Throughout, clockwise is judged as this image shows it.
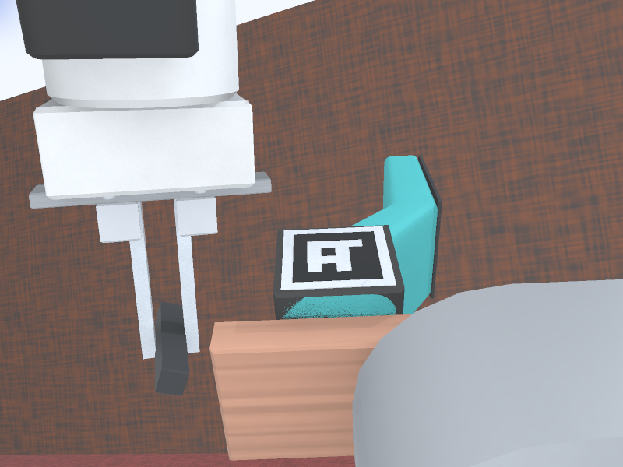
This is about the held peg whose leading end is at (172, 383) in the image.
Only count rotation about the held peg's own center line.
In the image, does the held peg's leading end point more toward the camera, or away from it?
toward

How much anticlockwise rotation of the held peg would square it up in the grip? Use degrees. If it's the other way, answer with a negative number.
19
